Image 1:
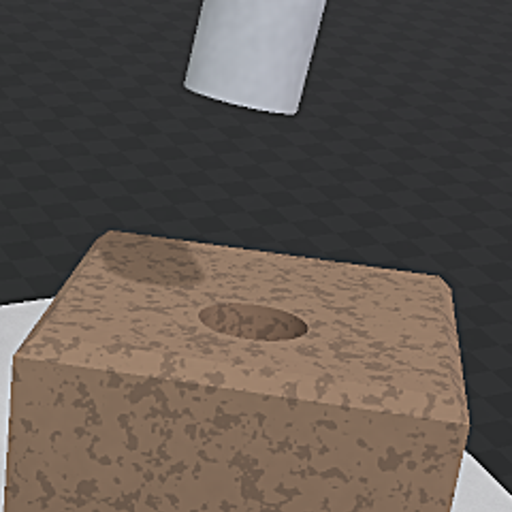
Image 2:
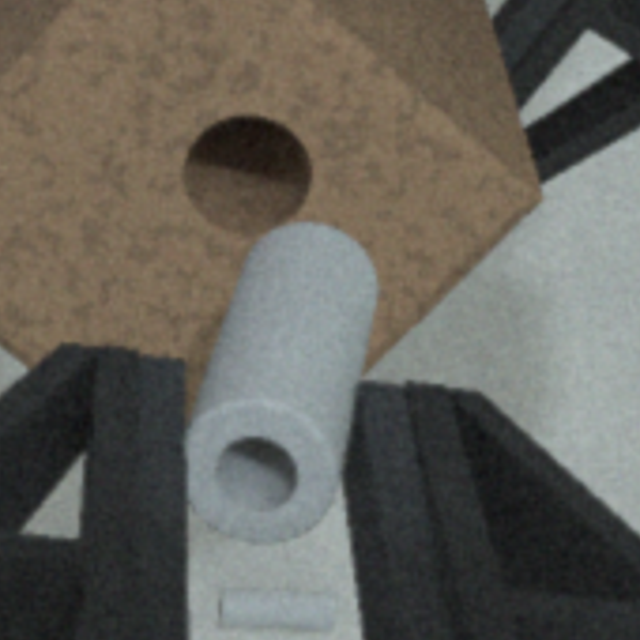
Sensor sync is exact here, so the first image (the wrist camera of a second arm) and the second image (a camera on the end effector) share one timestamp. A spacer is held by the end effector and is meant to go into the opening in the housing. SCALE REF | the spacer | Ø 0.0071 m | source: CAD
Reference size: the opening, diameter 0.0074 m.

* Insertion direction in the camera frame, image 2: [0.05, -0.35, 0.94]
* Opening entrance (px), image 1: (253,321)
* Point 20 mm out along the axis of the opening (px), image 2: (247,324)
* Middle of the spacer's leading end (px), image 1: (240,98)
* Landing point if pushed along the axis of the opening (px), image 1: (211,324)
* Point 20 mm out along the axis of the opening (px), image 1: (297,9)
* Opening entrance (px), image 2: (247,175)
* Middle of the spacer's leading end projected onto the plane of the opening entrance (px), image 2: (303,181)
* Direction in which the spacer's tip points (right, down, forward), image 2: [0.18, -0.32, 0.93]
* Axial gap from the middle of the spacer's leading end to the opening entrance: 14.6 mm
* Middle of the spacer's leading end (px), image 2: (308,286)
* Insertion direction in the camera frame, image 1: [-0.09, 0.89, 0.45]
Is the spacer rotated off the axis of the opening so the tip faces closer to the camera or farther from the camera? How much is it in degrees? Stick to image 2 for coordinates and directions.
Farther, 2°
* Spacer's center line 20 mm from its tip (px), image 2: (259,462)
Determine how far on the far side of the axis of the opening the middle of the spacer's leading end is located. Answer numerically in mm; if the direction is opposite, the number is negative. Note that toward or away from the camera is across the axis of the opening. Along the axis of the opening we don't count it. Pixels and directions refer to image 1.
-1.7
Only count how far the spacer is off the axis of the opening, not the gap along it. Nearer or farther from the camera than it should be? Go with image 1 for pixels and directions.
nearer
